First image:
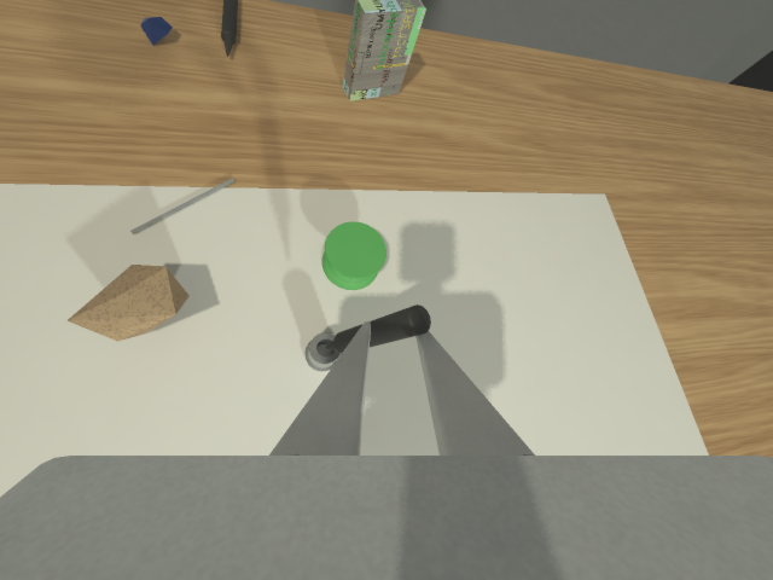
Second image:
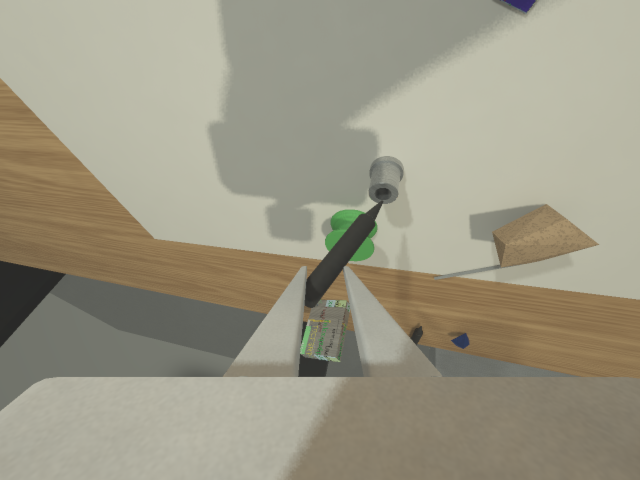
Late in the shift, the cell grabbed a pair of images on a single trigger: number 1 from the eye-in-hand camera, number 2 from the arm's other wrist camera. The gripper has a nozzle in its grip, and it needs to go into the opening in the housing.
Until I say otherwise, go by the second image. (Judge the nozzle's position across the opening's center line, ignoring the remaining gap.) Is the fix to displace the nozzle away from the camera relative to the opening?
Yes

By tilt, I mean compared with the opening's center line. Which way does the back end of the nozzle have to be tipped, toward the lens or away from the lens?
Away from the lens

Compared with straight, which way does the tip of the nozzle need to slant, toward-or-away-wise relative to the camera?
Toward the camera

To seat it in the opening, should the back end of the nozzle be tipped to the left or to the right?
right

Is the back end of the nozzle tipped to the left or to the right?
left
